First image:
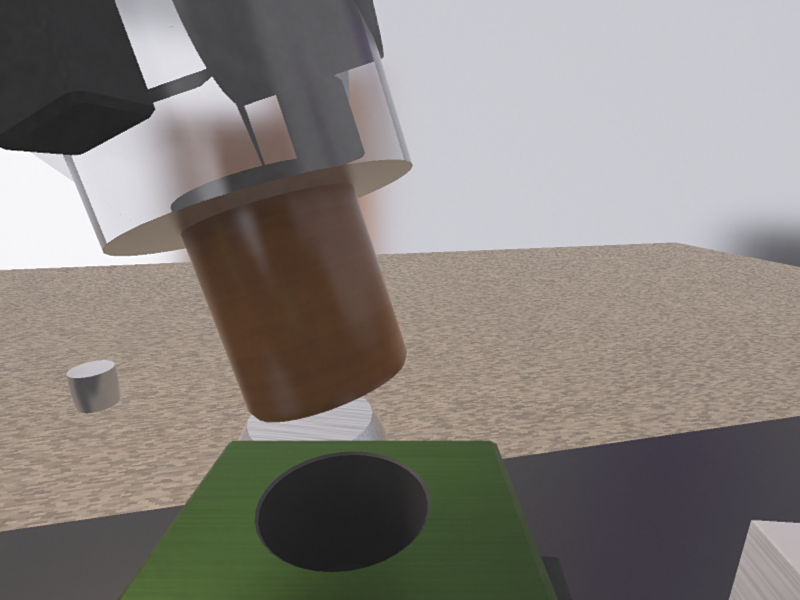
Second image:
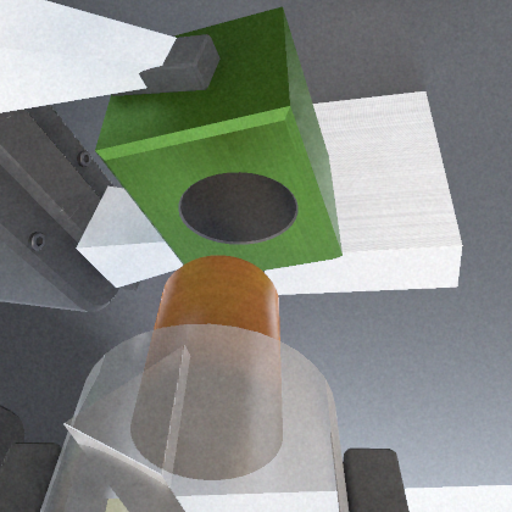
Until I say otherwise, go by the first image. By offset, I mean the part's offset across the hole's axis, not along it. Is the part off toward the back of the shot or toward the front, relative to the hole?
Toward the front
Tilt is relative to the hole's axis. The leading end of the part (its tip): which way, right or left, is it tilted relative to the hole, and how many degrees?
Right, 16.6°
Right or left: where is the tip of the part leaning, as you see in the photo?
right
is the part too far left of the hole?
yes
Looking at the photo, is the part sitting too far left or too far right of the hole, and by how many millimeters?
Too far left, 1.2 mm
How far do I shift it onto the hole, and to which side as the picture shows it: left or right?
1.2 mm to the right
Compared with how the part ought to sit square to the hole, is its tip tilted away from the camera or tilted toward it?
Toward it
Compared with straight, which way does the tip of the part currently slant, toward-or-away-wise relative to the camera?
Toward the camera
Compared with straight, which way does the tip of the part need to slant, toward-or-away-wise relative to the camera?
Away from the camera
